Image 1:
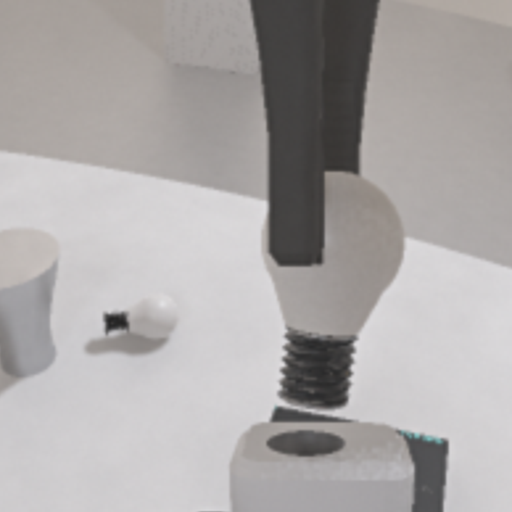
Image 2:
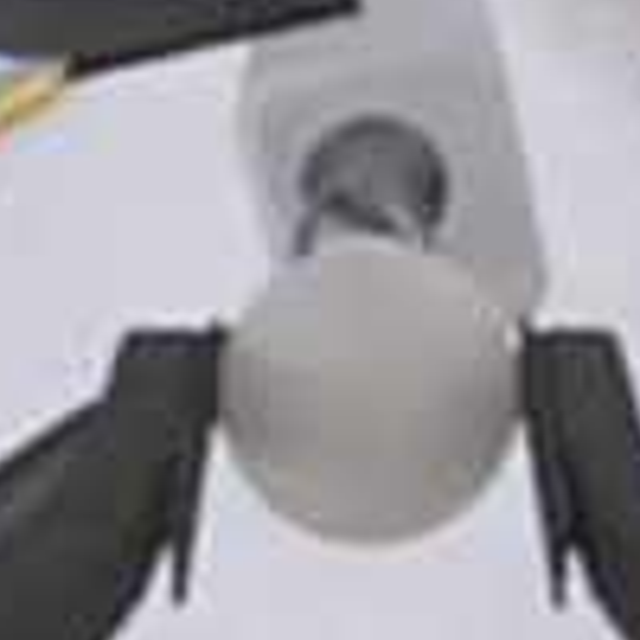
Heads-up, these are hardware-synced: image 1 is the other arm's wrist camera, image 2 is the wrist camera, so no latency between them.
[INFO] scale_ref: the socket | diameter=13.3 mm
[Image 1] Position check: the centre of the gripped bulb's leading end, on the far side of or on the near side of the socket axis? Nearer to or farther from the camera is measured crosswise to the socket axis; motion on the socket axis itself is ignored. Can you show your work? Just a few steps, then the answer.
Image 1: leading end at (313, 399), socket at (306, 442)
Image 2: leading end at (363, 233), socket at (375, 186)
Let g be the gap along the axis, d the offset away from image 1's camera, and s the offset to the right in image 1
s ≈ 1.2 mm
In image 1 it looks 7.0 mm out along the axis: 0.95 g + 0.32 d = 7.0
In image 2 it looks -1.1 mm across the axis (right is positive): 0.97 d + 0.23 s = -1.1
Solving: g = 7.8 mm, d = -1.4 mm
Answer: Near side

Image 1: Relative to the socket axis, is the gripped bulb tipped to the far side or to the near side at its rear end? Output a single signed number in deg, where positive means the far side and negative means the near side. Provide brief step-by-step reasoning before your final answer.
If it were straight, the gripped bulb would be seen about 74° from end-on
It's seen about 74° from end-on
Its rear end leans 74 - 74 = 0°
Answer: 0

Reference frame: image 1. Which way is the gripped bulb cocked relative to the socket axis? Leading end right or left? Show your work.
Leading end at (313, 399)
30 mm back along its center line: (336, 215)
If it were straight, that would be at (313, 213)
The difference has a component of 22.4 px right
At about 6.53 px/mm, that's 22.4 / 6.53 = 3.4 mm
Its rear end leans asin(3.4 / 30) = 7° that way, so its leading end points left
Answer: Left
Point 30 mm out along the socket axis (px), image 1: (306, 262)
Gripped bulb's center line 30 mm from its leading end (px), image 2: (370, 427)
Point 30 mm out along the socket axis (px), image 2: (376, 321)
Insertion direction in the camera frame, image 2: [0.03, -0.37, 0.93]
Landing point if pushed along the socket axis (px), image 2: (363, 201)
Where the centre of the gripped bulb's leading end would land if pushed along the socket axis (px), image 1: (312, 445)

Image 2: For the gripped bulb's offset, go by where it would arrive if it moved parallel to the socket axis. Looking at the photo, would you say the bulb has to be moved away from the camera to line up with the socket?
No

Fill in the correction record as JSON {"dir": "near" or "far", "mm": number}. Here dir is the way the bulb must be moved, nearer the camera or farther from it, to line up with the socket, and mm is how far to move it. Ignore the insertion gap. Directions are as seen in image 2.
{"dir": "near", "mm": 1.4}

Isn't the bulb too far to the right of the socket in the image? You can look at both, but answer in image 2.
No

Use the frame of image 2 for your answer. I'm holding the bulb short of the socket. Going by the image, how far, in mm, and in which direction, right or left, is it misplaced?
1.1 mm, left
